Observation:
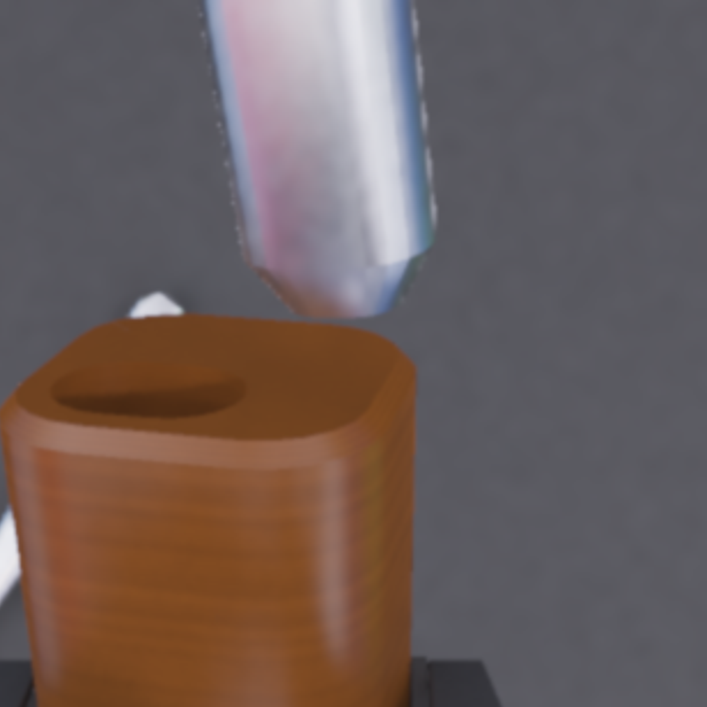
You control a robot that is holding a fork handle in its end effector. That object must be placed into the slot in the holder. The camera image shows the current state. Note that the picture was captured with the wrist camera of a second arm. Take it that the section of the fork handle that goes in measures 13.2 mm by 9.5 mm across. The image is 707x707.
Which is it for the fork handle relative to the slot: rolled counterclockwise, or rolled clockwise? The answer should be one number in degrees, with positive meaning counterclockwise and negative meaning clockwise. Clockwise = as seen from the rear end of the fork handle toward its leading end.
-6

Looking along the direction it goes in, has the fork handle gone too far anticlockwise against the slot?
No

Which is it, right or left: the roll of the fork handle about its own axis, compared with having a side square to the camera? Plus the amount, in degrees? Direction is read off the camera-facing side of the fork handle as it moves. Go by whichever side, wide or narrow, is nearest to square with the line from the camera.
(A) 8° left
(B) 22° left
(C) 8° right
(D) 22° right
B

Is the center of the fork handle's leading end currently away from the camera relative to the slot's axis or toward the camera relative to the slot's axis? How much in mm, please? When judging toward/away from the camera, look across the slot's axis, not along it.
Toward, 4 mm

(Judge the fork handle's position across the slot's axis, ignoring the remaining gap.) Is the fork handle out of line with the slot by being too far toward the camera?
Yes

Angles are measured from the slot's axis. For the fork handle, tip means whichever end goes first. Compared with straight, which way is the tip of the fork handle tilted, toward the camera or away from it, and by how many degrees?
Away from the camera, 2°

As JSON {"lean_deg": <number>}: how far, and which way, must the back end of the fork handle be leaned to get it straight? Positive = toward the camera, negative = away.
{"lean_deg": -2}

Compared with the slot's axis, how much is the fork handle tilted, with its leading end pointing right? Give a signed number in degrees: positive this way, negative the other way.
7

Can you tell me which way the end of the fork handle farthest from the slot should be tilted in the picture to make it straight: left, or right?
Right
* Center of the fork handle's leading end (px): (346, 301)
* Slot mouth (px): (149, 388)
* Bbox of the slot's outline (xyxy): [50, 361, 246, 418]
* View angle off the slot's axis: 70°
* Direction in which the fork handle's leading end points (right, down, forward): [0.12, 0.83, 0.54]
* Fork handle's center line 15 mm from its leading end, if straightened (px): (345, 67)
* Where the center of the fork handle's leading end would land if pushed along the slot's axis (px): (347, 403)
